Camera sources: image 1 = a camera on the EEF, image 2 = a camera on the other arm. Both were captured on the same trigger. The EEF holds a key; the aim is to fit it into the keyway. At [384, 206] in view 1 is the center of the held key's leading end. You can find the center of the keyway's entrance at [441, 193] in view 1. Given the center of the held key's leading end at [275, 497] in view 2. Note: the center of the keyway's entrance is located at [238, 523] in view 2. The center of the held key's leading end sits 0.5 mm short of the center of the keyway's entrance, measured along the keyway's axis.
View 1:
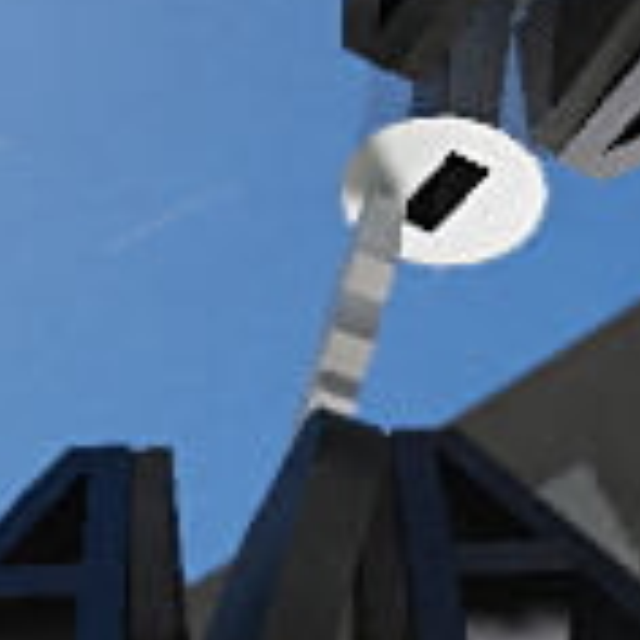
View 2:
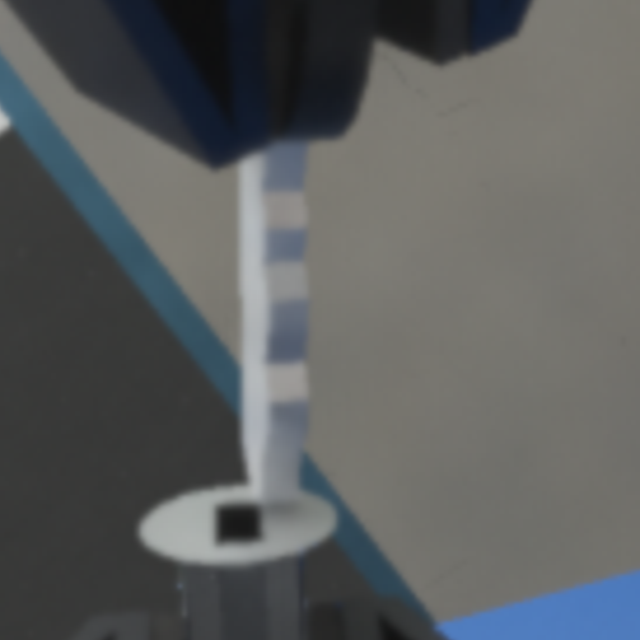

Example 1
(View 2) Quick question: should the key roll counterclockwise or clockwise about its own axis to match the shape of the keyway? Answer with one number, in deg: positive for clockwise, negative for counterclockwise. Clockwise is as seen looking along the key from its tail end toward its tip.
13
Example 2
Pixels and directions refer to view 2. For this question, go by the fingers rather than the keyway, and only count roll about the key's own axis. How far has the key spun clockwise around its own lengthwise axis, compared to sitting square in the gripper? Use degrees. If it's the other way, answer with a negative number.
17
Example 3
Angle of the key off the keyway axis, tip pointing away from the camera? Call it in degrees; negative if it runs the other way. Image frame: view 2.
-5
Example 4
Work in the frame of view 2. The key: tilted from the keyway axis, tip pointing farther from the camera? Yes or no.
No
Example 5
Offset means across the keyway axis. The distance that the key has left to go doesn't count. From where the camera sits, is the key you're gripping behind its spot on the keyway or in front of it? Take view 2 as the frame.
Behind
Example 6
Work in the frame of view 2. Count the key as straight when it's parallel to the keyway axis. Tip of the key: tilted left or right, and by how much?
Left by 3°
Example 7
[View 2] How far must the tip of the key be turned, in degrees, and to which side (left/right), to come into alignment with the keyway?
3 degrees, right
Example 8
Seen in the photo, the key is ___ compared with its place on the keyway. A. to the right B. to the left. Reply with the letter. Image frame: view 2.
A
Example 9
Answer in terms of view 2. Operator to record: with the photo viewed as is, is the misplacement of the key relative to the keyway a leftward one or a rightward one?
Rightward
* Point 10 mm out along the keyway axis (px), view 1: [424, 311]
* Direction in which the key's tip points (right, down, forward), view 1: [0.28, -0.84, 0.47]
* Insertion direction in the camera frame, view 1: [0.20, -0.83, 0.53]
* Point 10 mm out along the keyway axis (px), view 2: [228, 367]
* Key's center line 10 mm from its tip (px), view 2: [275, 339]
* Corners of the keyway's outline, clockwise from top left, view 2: [214, 504], [259, 501], [263, 543], [215, 546]
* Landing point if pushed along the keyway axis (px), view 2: [275, 505]
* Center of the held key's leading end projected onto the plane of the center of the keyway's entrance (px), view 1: [385, 201]
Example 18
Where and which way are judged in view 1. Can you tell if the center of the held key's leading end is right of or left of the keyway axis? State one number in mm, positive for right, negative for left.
-3.4
